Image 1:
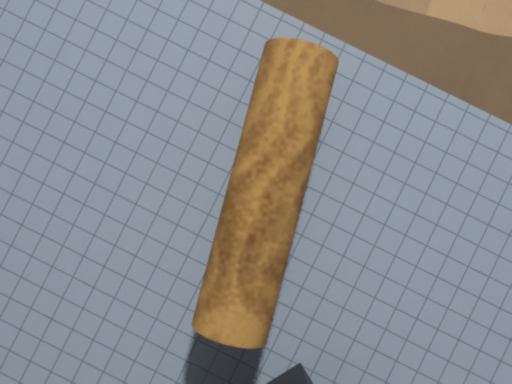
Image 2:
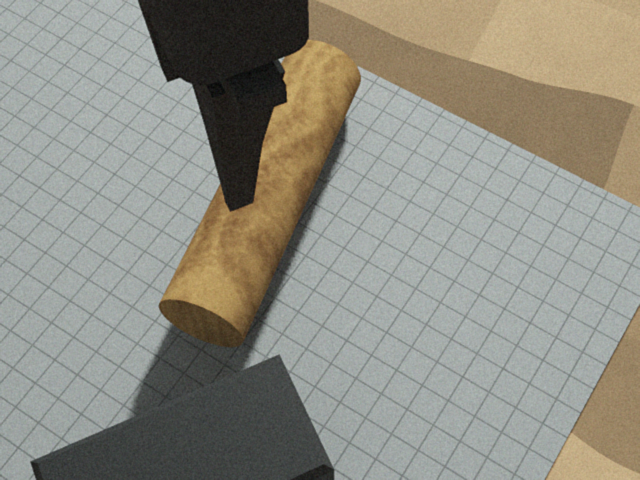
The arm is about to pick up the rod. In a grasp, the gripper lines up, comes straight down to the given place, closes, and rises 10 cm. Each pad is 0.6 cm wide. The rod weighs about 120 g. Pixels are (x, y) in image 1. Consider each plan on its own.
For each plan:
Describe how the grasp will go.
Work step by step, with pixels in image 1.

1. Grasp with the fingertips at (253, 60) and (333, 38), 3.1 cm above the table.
Way in: clear.
The fingers overlap it by 1.0 cm from their tips.
They only catch its edge, so the first finger pushes it aside.
Answer: A finger catches its edge, and pushes it aside.

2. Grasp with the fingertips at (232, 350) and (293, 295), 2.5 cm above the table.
Way in: clear.
The fingers overlap it by 1.4 cm from their tips.
They meet a corner or a slope.
That's too steep for friction to hold.
Answer: It slips out as the fingers close.
